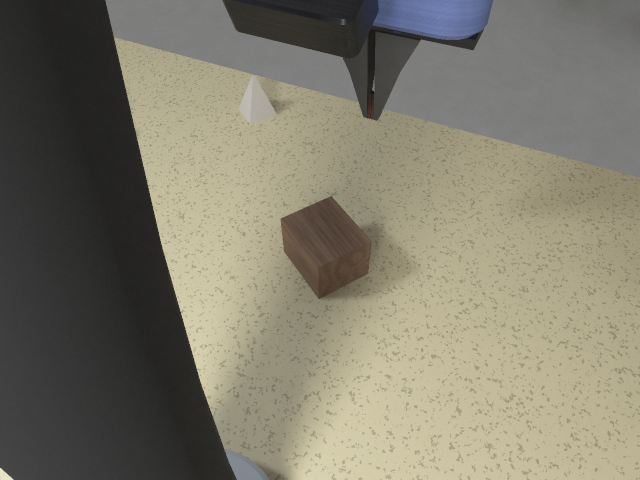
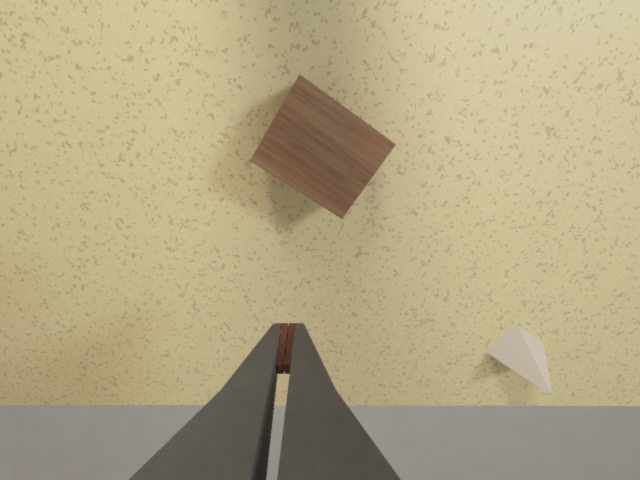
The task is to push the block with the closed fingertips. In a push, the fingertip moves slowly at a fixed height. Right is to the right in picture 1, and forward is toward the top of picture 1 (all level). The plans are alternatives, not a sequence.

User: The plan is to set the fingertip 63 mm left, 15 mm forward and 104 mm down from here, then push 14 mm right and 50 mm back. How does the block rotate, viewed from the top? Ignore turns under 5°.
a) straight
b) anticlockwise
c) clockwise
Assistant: b

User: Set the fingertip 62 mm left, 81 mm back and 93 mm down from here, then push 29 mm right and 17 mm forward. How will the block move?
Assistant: It slides, and turns counterclockwise by about 20° (seen from above).

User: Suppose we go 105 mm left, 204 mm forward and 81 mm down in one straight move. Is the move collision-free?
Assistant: Yes
